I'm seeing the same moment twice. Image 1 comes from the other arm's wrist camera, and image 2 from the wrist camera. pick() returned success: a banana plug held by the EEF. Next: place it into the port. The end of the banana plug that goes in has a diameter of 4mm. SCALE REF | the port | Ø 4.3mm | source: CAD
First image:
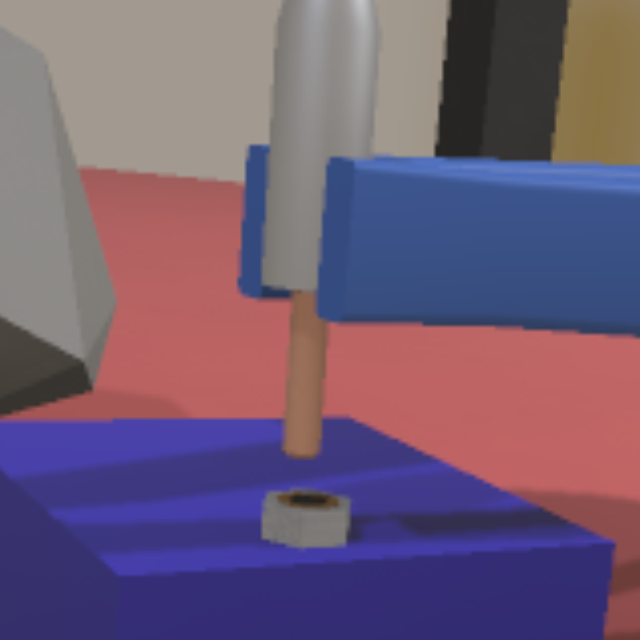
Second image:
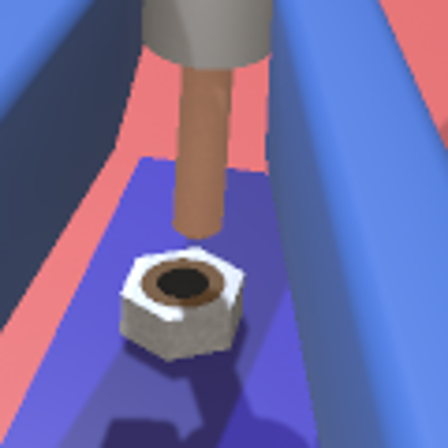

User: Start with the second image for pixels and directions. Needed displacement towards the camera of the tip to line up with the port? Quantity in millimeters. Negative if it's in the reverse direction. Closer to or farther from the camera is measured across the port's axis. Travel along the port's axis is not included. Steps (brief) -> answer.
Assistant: The second image: tip at (197, 230), port at (183, 283)
The first image: tip at (300, 456), port at (308, 500)
Let g be the gap along the axis, d the offset away from the second image's camera, and s the offset to the right in the second image
s ≈ 1.0 mm
In the second image it looks 4.3 mm out along the axis: 0.81 g + 0.58 d = 4.3
In the first image it looks 4.7 mm out along the axis: 0.97 g - 0.16 d + 0.19 s = 4.7
Solving: g = 4.8 mm, d = 0.7 mm
=> 0.7
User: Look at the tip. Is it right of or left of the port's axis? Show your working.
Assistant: Tip at (197, 230), port at (183, 283)
Gap along the axis ≈ 4.7 mm
Pushed straight in, it lands at (195, 278)
Its miss has a component of 12.0 px right
Scale that way ≈ 12.37 px/mm
Offset = 12.0 / 12.37 = 1.0 mm
=> right
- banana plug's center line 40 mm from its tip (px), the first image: (325, 68)
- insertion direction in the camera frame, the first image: [-0.11, 0.97, 0.23]
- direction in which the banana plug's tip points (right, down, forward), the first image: [-0.09, 0.97, 0.21]
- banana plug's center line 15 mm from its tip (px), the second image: (207, 69)
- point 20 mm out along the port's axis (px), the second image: (189, 70)
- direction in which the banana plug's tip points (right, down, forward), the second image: [-0.11, 0.89, 0.44]
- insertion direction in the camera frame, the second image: [-0.09, 0.89, 0.44]
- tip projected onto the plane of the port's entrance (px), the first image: (297, 499)
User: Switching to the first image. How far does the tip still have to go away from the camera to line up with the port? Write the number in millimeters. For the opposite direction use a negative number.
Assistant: -0.3
